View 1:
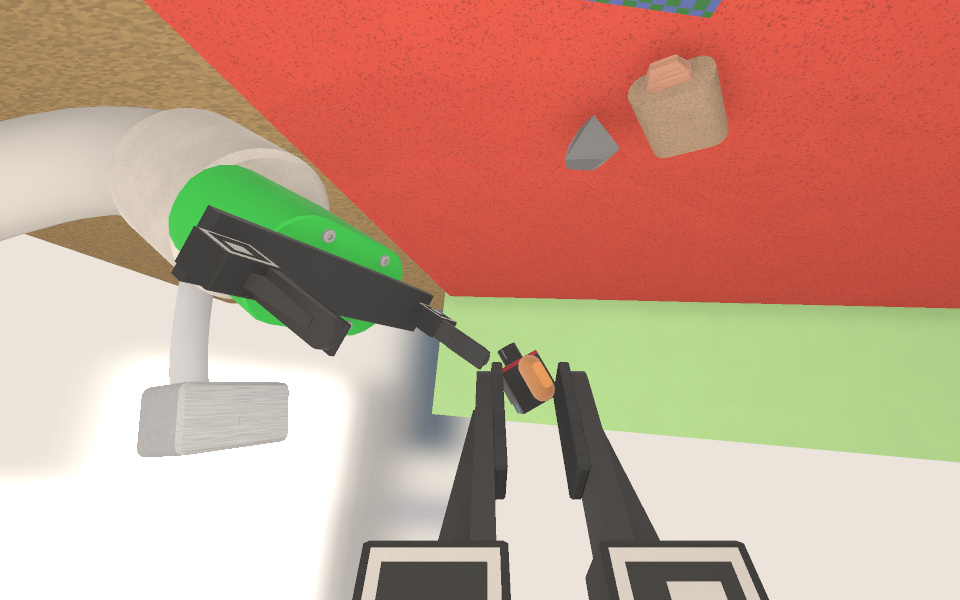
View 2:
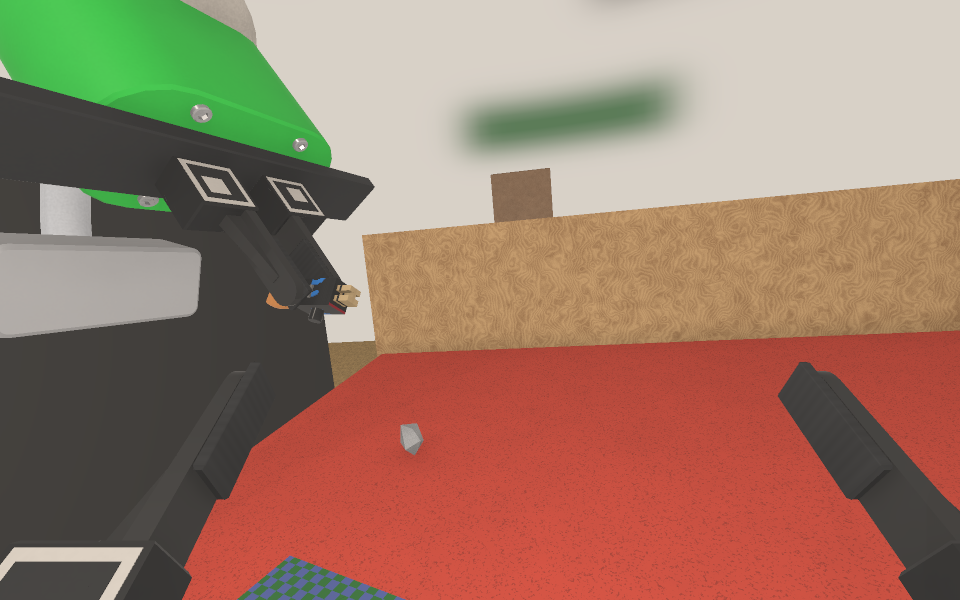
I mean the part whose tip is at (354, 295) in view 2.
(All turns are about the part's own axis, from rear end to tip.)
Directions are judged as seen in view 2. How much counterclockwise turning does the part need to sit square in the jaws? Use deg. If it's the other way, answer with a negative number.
29

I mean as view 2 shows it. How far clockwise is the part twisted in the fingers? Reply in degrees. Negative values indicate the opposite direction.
29

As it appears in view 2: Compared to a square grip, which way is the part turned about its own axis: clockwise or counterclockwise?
clockwise

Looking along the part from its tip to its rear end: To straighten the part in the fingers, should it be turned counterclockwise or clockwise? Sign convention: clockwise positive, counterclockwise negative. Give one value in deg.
-29

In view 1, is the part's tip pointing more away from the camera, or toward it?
away
